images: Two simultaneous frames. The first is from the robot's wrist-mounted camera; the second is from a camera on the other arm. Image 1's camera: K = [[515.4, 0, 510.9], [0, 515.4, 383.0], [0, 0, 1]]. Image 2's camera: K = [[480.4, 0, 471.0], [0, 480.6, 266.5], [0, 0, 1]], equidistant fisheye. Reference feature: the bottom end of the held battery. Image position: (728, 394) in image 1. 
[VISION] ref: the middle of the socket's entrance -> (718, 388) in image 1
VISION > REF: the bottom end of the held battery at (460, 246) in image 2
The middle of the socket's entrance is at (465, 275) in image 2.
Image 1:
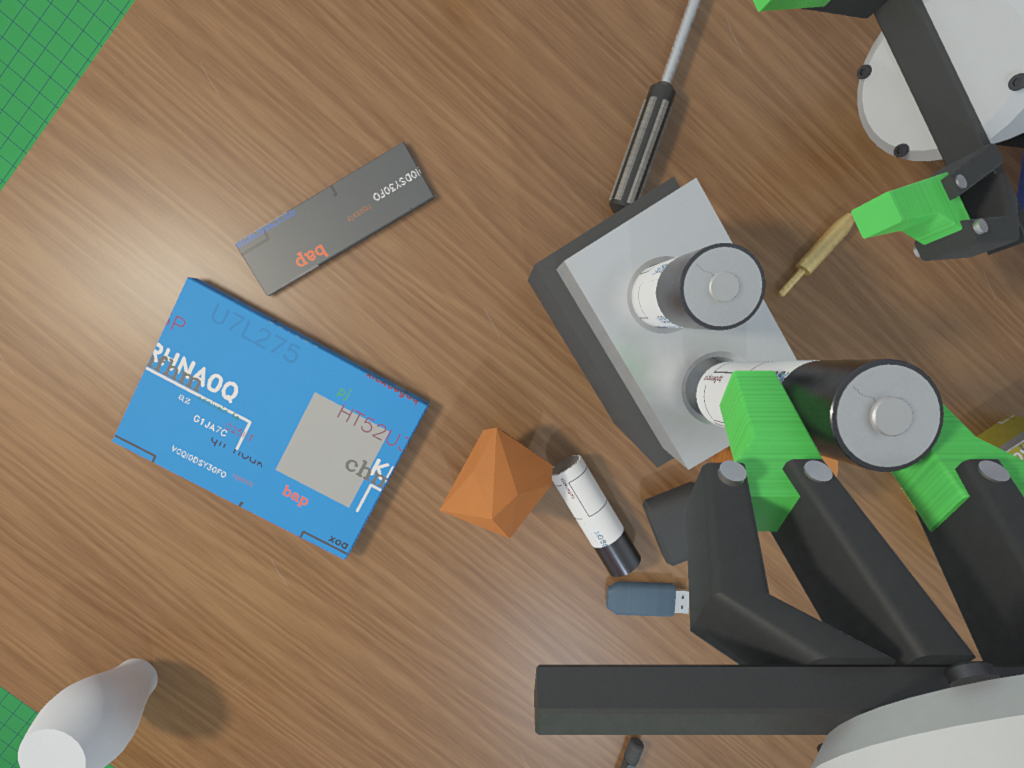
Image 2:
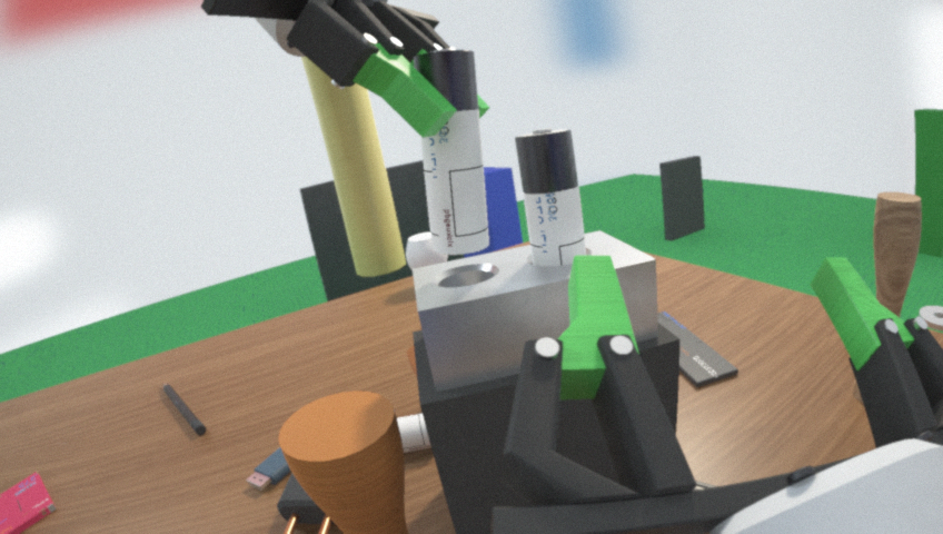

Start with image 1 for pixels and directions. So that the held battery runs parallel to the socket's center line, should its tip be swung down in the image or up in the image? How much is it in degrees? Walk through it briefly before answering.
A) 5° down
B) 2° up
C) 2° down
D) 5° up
Tip at (728, 394)
50 mm back along its center line: (823, 407)
If it were straight, that would be at (822, 427)
The difference has a component of 19.7 px up in the image
At about 4.53 px/mm, that's 19.7 / 4.53 = 4.3 mm
Its tail end leans asin(4.3 / 50) = 5° that way, so its tip points down in the image
Final answer: D

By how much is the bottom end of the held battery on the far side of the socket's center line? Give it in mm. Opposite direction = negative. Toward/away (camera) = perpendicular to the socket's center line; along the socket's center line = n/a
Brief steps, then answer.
Image 1: tip at (728, 394), socket at (718, 388)
Image 2: tip at (460, 246), socket at (465, 275)
Let g be the gap along the axis, d the offset away from image 1's camera, and s the offset downward in image 1
s ≈ 0.8 mm
In image 1 it looks 3.4 mm out along the axis: 0.39 g + 0.92 d = 3.4
In image 2 it looks 10.7 mm out along the axis: 0.95 g - 0.21 d + 0.22 s = 10.7
Solving: g = 10.9 mm, d = -0.9 mm
Final answer: -0.9

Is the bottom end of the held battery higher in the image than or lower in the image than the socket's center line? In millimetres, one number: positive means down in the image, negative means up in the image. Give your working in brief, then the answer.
Tip at (728, 394), socket at (718, 388)
Gap along the axis ≈ 10.8 mm
Pushed straight in, it lands at (715, 389)
Its miss has a component of 2.3 px down in the image
Scale that way ≈ 2.96 px/mm
Offset = 2.3 / 2.96 = 0.8 mm
Final answer: 0.8

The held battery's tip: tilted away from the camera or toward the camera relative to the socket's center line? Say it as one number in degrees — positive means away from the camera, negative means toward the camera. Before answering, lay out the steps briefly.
If it were straight, the held battery would be seen about 24° from end-on
It's seen about 23° from end-on
Its tail end leans 24 - 23 = 1° toward the camera, so its tip points away from the camera
Final answer: 1
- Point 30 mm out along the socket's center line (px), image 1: (761, 403)
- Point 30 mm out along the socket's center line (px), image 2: (451, 196)
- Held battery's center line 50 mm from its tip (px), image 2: (448, 109)
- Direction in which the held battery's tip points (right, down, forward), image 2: [0.08, 0.94, 0.32]
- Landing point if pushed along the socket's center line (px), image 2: (465, 274)
